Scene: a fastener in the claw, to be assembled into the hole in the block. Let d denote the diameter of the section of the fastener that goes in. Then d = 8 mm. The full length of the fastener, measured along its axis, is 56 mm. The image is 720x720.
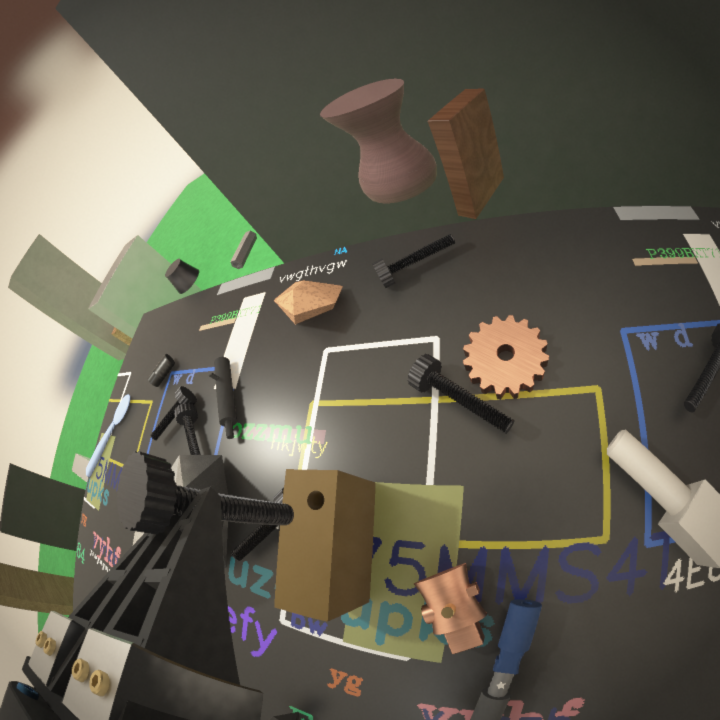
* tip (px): [286, 514]
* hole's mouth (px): [315, 500]
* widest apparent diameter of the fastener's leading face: 21 px
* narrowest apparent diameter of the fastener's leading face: 17 px
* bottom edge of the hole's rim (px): [314, 510]
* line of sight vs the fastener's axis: 41 degrees
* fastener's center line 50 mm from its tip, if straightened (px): [162, 492]
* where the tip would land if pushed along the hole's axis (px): [321, 518]
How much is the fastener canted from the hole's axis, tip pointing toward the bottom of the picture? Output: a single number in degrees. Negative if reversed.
-2
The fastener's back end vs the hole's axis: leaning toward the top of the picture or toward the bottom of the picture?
down
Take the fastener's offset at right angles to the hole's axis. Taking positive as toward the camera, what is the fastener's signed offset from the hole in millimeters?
+3.9 mm
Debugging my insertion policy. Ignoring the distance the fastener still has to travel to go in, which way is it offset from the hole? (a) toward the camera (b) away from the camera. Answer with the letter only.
a
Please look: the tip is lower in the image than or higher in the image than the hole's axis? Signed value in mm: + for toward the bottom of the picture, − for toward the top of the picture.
7.1
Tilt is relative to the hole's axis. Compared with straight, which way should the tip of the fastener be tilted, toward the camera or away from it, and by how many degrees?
Away from the camera, 4°
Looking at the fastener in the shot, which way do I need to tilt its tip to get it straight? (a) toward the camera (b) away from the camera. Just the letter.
b
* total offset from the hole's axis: 8.1 mm
